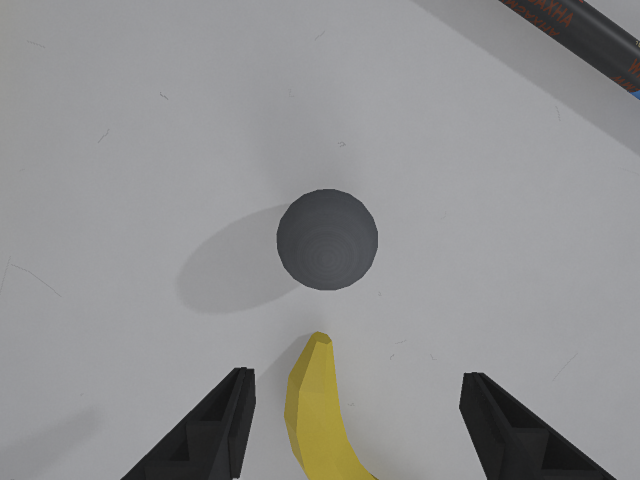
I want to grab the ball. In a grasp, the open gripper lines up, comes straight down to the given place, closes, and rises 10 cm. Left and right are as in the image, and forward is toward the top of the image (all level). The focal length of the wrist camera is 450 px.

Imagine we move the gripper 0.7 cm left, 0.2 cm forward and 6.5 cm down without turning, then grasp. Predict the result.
It slips out of the fingers as they lift.

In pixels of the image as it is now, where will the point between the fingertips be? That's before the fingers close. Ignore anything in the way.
(331, 282)
